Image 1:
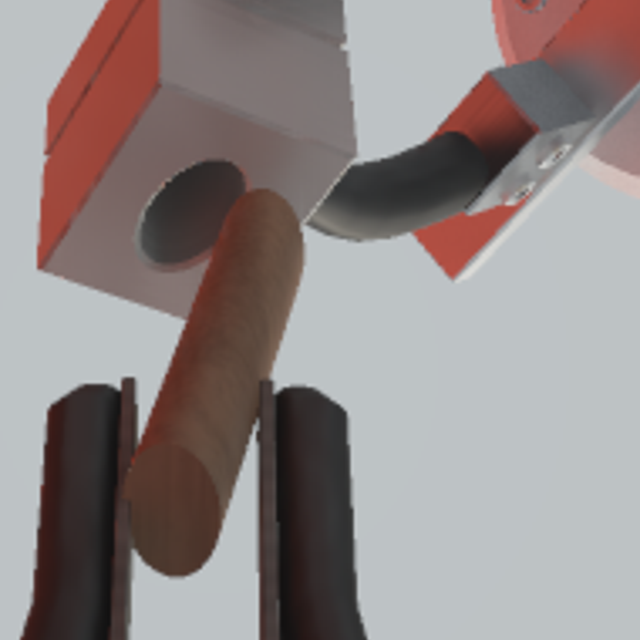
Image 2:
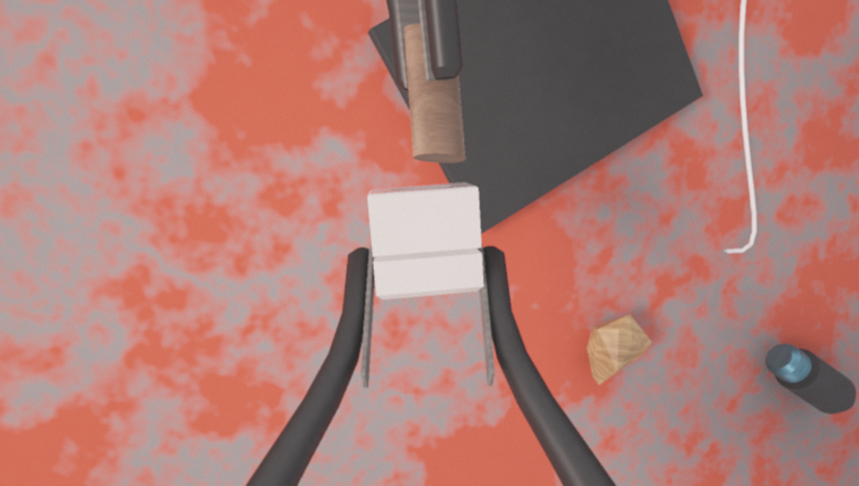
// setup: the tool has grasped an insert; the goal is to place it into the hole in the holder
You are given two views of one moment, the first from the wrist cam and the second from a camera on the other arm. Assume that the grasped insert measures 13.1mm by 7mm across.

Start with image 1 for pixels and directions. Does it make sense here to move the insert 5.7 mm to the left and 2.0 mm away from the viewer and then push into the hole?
Not yet. Swing the insert's tail end 14° to the right and 9° away from the viewer, pivoting on its tip. Twist it 27° clockwise, as seen from its tail end. Then make that move, and slide it straight in.
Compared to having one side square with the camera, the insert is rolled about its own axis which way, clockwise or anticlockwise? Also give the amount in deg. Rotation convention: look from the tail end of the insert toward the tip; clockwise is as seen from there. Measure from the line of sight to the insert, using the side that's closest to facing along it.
Anticlockwise, 13°
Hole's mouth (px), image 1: [191, 217]
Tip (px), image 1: [262, 254]
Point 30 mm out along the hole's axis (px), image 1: [194, 505]
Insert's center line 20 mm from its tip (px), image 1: [204, 416]
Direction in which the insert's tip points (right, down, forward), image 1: [0.23, -0.64, 0.74]
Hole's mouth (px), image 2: [420, 187]
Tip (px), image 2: [439, 158]
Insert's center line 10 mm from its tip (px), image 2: [436, 115]
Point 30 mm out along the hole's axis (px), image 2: [411, 54]
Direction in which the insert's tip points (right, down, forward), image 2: [0.07, 0.99, -0.12]
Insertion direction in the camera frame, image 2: [0.07, 0.98, 0.17]
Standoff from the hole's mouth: 6.5 mm
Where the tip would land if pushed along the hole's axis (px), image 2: [441, 187]
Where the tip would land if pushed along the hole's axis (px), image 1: [259, 198]
